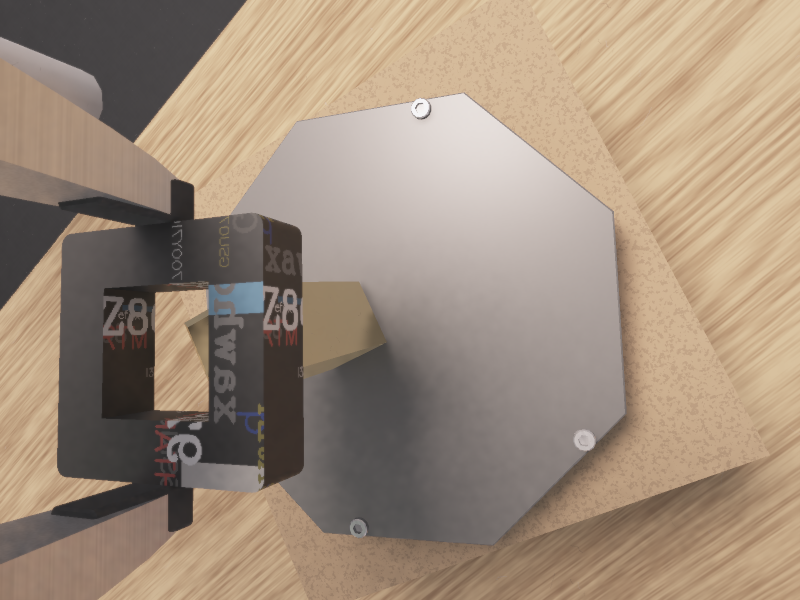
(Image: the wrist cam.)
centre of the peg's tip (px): (231, 346)
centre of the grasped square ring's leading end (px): (202, 350)
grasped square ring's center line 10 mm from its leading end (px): (169, 351)
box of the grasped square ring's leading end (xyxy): [112, 224, 305, 475]
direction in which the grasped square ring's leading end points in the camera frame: [0.35, 0.06, 0.93]
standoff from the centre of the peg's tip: 1.0 cm
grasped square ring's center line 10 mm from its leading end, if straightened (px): (170, 355)
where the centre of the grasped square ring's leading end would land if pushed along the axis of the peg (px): (228, 345)
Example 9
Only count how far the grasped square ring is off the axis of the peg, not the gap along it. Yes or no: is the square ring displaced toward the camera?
No
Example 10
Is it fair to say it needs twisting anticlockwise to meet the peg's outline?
Yes
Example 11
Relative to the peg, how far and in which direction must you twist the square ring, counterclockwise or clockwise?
Twist it 23° counterclockwise.
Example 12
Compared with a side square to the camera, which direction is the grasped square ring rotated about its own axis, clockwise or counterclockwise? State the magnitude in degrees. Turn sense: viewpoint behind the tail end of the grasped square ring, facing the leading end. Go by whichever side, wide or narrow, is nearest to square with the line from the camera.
1° clockwise
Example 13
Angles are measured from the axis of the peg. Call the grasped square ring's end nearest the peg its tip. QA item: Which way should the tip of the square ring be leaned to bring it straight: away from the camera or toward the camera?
The tip should be leaned 2° away from the camera.
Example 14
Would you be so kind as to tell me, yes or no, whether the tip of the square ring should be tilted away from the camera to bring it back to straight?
Yes
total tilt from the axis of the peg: 6°
